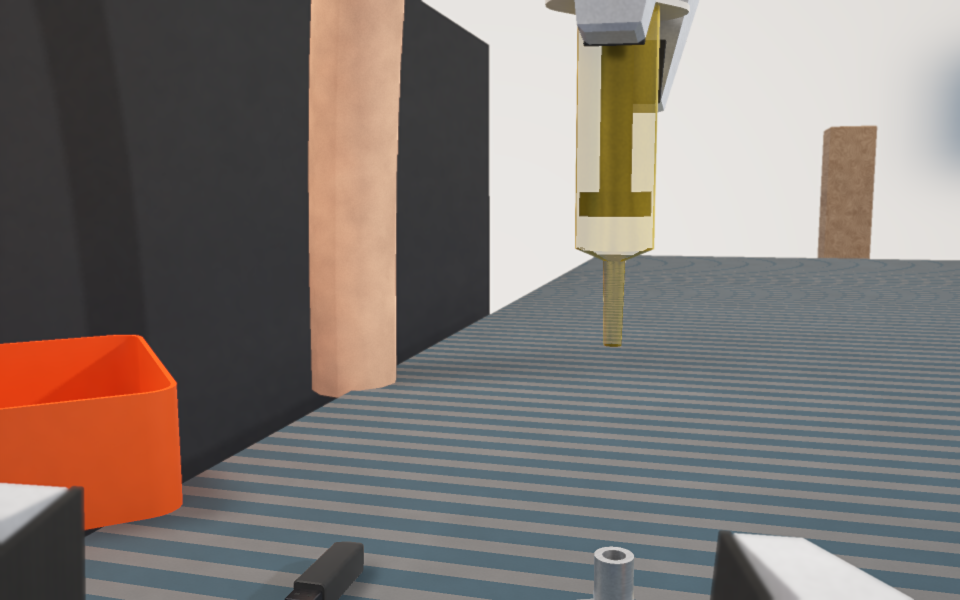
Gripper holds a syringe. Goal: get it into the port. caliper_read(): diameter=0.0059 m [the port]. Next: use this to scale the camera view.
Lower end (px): [612, 345]
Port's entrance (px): [614, 555]
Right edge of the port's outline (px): [626, 555]
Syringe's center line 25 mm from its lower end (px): [614, 247]
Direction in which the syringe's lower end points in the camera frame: [0.00, 0.99, 0.13]
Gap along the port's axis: 51 mm
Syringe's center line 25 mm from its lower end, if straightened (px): [614, 247]
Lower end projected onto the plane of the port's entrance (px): [609, 534]

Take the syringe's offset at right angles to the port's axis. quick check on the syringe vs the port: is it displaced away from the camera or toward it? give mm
away from the camera, 12 mm

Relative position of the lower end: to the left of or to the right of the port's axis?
Left
